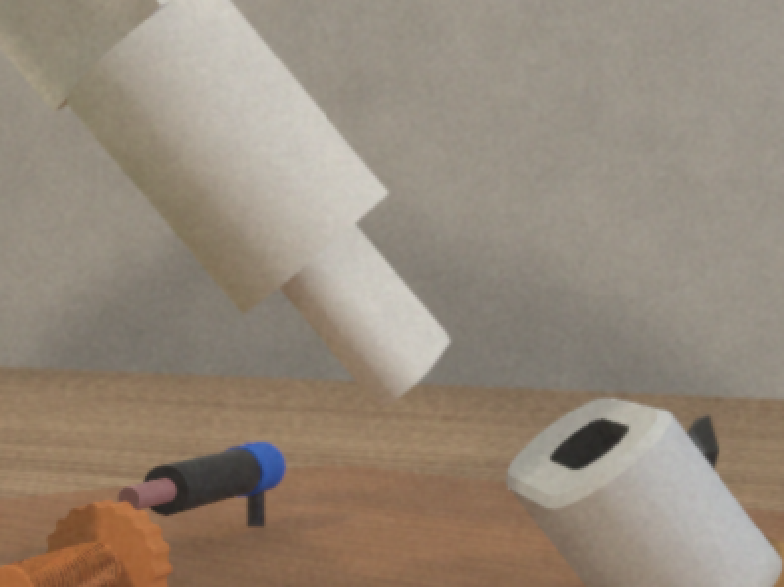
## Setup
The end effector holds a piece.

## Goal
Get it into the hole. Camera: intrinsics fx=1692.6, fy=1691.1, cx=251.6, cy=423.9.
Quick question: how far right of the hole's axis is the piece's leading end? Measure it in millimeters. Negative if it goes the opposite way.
-13.7

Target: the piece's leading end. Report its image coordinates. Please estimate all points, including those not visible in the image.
(415, 373)

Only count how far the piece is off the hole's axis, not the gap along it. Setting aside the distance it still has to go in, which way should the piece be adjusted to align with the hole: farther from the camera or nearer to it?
Nearer

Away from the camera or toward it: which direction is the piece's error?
Away from the camera.

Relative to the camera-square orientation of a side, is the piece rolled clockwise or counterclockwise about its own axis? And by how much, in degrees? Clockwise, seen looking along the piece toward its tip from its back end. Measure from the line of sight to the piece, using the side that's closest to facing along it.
25° clockwise

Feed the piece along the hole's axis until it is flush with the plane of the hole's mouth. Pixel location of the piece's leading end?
(502, 484)

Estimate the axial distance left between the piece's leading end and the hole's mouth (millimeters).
21.7

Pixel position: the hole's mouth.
(588, 443)

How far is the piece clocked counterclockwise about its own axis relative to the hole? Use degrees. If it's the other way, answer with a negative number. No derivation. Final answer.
-31

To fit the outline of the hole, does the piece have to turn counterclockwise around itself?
Yes

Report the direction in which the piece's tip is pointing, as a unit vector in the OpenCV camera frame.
[0.64, 0.76, 0.07]

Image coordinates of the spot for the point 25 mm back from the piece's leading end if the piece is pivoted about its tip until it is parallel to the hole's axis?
(313, 242)

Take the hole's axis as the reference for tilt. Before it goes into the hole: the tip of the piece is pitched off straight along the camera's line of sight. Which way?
Toward the lens

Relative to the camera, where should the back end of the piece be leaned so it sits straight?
Toward the camera

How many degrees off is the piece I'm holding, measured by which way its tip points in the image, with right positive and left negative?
2°

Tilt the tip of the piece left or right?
Left
